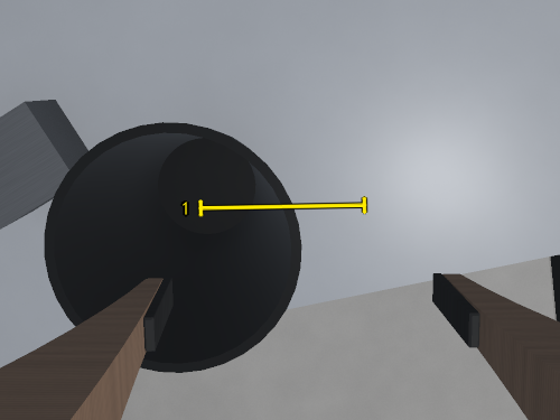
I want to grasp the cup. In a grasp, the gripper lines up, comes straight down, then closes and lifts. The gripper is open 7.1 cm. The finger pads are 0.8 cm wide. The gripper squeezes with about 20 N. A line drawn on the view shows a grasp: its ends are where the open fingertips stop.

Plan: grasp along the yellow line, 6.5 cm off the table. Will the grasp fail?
No.
